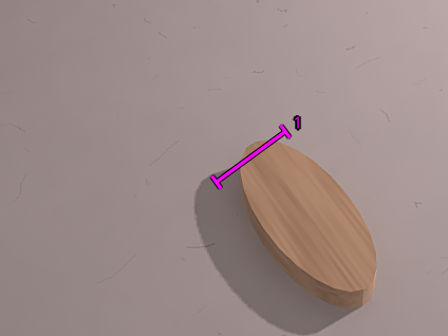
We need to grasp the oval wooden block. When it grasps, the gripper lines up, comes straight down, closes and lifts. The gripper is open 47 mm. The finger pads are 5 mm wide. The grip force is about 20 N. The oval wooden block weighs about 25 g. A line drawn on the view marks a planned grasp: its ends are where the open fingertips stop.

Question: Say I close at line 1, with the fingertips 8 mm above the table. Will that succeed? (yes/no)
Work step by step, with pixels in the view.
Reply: Open fingertips: (216, 182) and (285, 131)
Way in: clear.
The fingers overlap it by 5 mm from their tips.
They meet a corner or a slope.
That's too steep for friction to hold.
Answer: no
